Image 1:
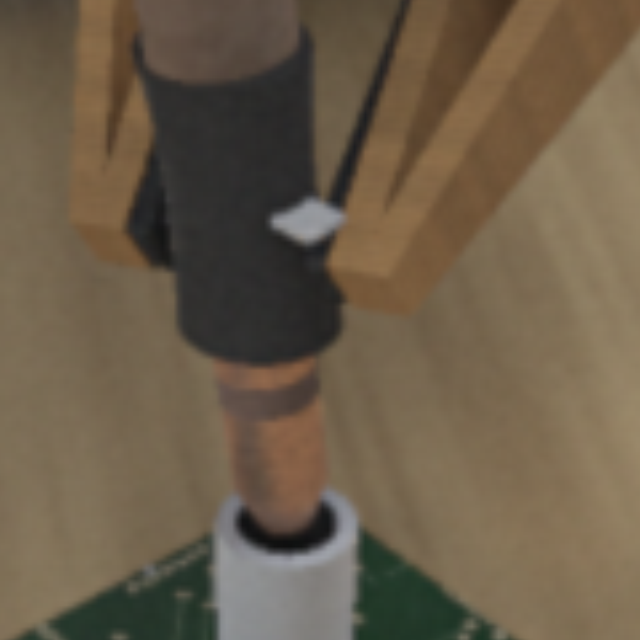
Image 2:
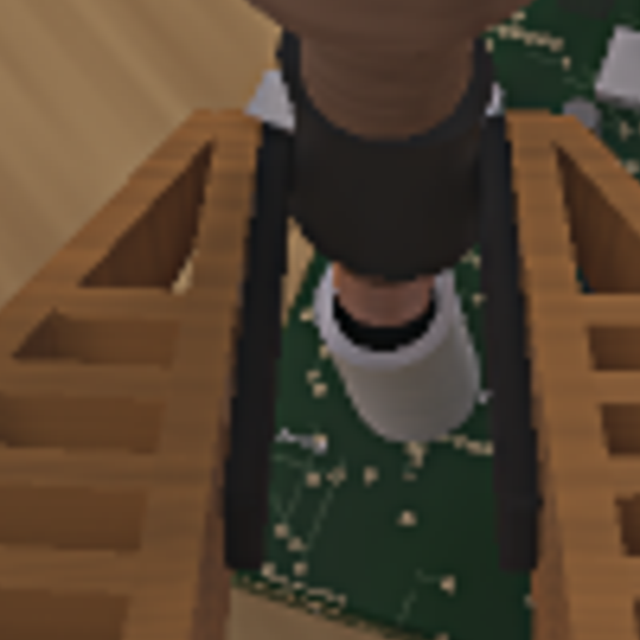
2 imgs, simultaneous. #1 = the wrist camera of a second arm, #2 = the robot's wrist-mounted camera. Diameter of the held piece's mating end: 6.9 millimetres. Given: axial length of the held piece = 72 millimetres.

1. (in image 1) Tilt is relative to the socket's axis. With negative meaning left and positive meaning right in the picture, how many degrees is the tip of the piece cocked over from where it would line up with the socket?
8°

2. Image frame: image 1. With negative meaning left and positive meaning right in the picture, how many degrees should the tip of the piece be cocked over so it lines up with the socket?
-8°

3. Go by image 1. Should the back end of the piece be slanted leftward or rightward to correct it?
It should be slanted rightward.

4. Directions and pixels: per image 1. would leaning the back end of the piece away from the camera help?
no
